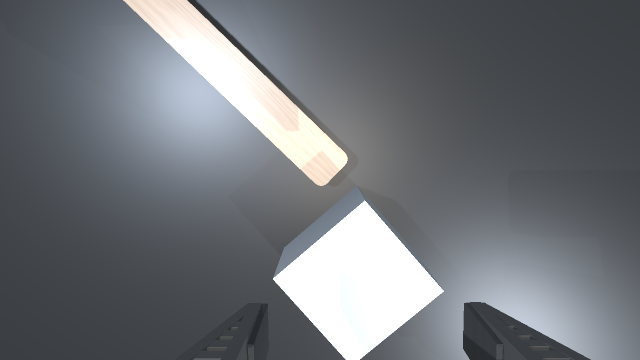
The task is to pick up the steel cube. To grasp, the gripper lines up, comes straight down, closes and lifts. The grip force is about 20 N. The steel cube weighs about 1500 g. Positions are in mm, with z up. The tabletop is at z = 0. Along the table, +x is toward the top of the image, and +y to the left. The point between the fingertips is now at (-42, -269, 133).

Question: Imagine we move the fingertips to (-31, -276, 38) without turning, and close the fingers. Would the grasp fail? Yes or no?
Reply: Yes

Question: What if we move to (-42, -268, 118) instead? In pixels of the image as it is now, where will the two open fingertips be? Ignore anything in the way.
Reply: (270, 307) and (446, 306)

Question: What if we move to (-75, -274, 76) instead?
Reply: (298, 343) and (433, 342)

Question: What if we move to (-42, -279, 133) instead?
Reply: (299, 326) and (494, 325)
